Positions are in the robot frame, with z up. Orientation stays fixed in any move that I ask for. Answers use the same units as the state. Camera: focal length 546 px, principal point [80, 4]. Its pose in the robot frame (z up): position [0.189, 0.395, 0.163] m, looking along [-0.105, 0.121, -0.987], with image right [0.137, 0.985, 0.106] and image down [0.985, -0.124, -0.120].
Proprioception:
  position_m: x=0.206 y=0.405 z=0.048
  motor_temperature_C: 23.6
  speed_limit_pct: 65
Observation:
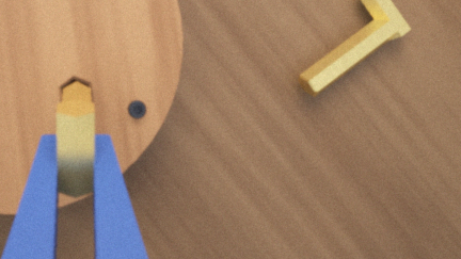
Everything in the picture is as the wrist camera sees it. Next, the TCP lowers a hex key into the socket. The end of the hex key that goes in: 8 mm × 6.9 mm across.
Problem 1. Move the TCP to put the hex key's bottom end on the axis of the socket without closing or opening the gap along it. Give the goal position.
x=0.206 y=0.405 z=0.048
